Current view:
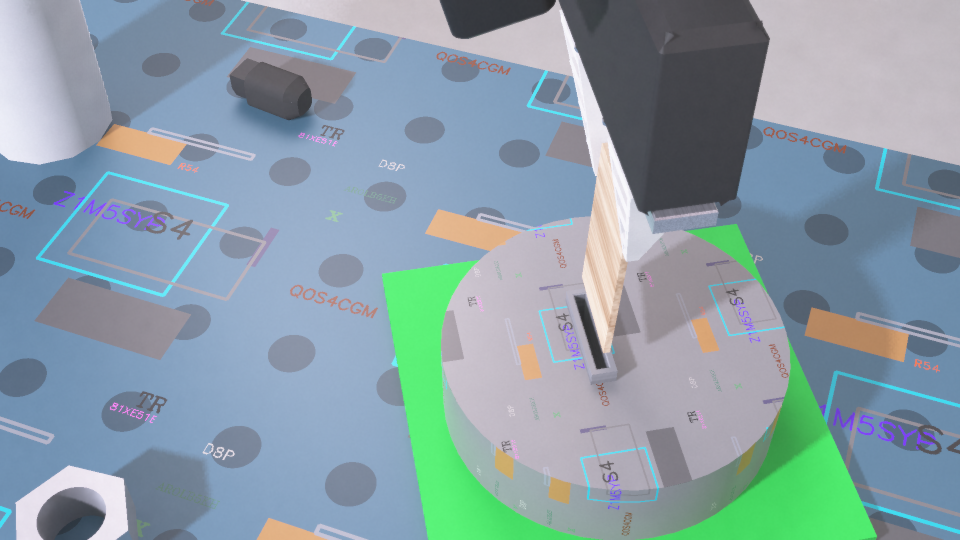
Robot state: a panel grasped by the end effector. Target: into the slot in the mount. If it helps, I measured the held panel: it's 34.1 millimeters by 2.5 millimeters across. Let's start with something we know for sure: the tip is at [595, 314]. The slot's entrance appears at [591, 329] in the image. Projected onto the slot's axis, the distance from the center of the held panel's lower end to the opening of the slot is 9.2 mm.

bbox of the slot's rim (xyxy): [573, 293, 609, 368]
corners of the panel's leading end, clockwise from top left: [581, 277], [588, 276], [609, 352], [603, 353]
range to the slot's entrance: 46.7 cm
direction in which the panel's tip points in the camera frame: [-0.02, 0.56, 0.83]
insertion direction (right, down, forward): [0.00, 0.66, 0.75]
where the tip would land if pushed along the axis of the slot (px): [594, 329]
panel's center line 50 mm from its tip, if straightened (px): [605, 220]
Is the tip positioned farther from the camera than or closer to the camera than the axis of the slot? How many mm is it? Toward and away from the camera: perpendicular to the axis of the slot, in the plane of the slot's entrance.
0 mm
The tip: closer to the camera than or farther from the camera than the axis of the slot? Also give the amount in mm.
0 mm
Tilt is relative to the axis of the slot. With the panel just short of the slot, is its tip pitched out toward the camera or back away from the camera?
Back away from the camera
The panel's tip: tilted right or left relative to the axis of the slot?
left
